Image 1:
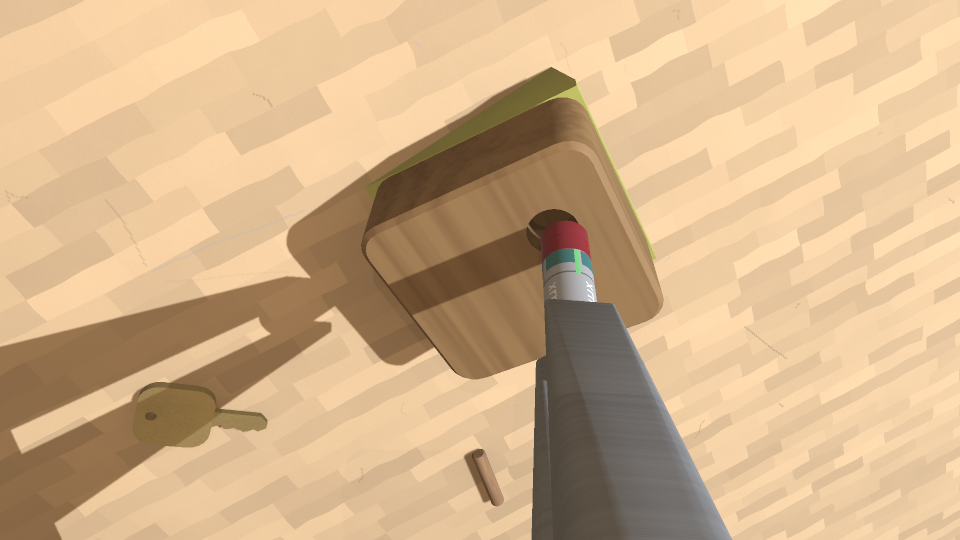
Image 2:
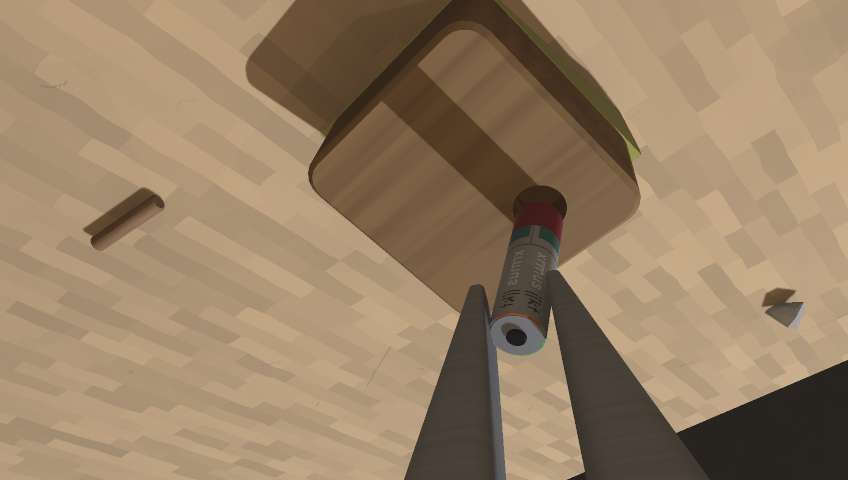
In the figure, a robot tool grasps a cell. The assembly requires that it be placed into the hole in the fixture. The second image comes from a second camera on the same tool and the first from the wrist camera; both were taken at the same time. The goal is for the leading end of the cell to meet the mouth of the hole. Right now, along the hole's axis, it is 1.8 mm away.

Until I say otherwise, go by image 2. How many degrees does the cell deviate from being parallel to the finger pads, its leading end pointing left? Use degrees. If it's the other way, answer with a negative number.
-13
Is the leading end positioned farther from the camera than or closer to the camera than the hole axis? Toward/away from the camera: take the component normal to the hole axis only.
farther
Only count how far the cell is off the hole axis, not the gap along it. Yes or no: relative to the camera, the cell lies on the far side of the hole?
Yes
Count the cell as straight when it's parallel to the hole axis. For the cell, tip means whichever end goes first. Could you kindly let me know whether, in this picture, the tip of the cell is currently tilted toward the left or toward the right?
The tip is tilted toward the right.
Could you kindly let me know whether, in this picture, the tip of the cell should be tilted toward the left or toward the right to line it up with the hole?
The tip should be tilted toward the left.
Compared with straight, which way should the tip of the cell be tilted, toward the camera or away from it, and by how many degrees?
Away from the camera, 2°
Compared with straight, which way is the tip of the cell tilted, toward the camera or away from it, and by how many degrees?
Toward the camera, 2°
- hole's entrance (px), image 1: (553, 231)
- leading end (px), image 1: (564, 238)
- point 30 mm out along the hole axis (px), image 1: (559, 294)
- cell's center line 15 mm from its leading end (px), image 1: (567, 272)
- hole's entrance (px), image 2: (539, 208)
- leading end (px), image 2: (539, 221)
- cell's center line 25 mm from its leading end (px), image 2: (529, 272)
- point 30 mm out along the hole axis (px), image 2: (541, 267)
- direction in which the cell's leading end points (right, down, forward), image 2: [0.24, -0.58, 0.78]
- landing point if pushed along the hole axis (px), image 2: (538, 218)
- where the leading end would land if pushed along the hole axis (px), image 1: (563, 234)
